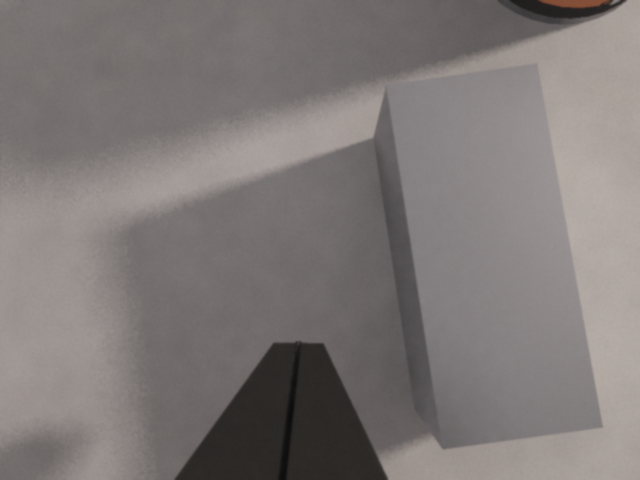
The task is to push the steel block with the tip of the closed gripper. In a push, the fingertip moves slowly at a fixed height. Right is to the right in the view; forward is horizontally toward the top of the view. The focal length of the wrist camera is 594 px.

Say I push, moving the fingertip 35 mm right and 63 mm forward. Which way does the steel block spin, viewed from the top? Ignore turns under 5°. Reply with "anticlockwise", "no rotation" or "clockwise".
clockwise
